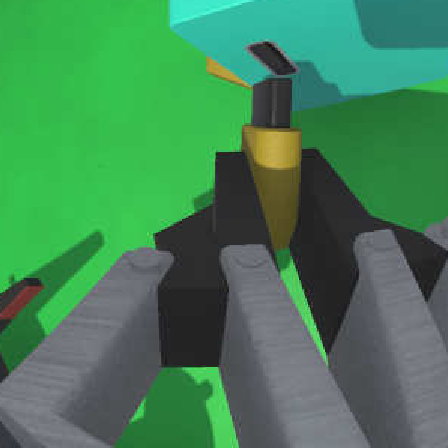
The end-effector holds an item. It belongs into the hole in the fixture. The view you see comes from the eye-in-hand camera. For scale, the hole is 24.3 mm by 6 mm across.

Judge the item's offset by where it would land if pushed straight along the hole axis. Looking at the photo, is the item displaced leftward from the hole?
Yes
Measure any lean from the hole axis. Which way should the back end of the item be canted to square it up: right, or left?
It should be canted right.
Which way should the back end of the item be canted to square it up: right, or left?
It should be canted right.
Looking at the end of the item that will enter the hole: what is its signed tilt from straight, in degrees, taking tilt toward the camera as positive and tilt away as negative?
15°
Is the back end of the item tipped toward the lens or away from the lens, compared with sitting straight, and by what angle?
Away from the lens, 15°
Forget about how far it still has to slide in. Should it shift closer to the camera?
No
